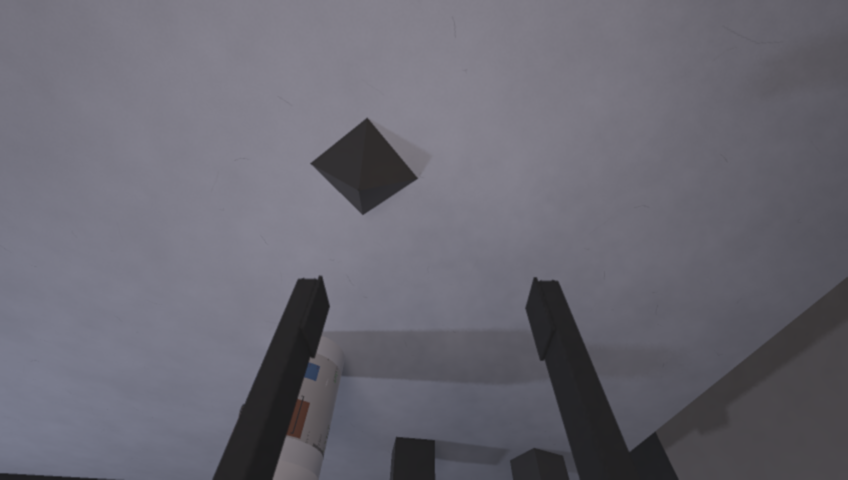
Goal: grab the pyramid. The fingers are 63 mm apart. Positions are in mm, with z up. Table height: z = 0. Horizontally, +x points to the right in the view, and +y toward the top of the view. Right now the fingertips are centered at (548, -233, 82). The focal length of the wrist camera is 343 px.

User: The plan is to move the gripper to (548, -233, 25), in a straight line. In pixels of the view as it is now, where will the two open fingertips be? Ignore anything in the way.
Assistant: (356, 197) and (499, 197)

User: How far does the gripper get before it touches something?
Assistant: All the way
